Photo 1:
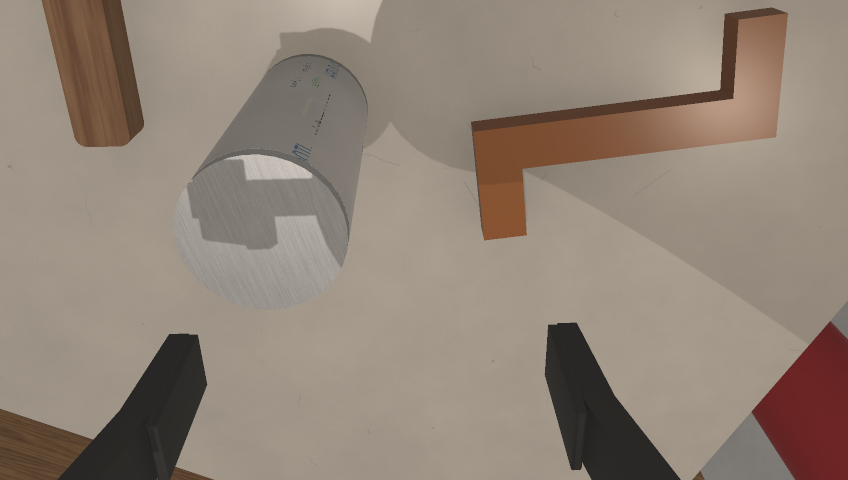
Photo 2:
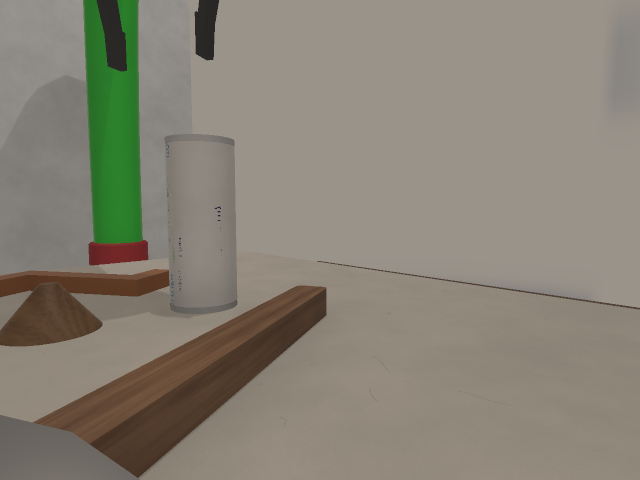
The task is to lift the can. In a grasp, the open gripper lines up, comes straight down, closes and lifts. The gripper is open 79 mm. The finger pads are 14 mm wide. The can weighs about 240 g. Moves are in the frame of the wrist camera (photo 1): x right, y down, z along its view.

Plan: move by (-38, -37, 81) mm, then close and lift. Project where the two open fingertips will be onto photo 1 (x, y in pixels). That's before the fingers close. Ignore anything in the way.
(163, 210) and (395, 204)

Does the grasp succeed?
Yes

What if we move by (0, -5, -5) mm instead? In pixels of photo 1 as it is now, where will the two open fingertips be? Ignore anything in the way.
(196, 342) and (549, 332)

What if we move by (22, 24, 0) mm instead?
(297, 464) and (639, 453)

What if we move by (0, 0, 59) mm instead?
(261, 328) and (514, 320)

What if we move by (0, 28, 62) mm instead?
(263, 414) and (513, 406)

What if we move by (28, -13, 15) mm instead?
(334, 298) and (647, 289)

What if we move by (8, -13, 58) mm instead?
(285, 287) and (540, 280)

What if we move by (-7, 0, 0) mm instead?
(173, 359) and (516, 349)
